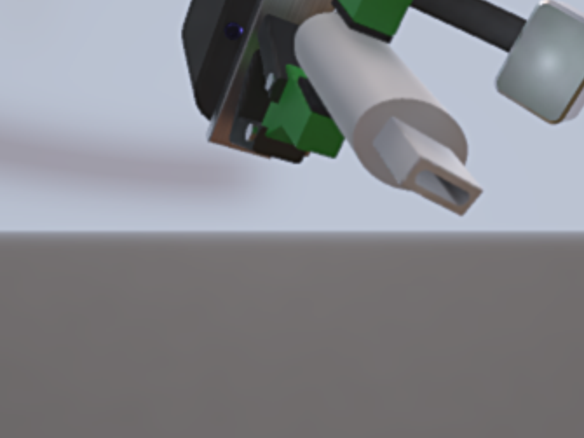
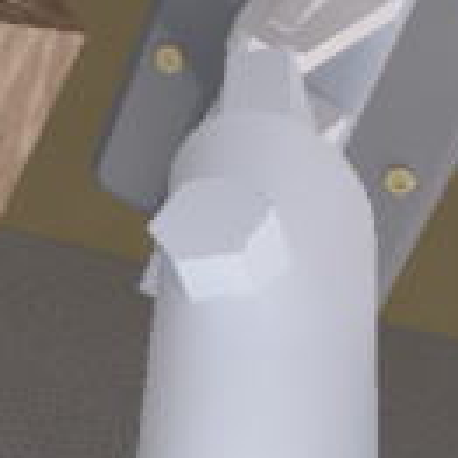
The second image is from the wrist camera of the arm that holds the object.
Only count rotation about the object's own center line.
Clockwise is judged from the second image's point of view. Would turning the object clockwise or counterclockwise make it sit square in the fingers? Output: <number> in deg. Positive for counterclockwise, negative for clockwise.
-11
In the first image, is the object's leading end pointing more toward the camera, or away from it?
toward
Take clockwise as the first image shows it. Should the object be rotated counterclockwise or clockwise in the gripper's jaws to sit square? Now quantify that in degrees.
counterclockwise, 11°
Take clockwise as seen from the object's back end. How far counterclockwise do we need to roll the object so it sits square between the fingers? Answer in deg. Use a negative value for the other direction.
-11
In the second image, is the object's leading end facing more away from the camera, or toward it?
away
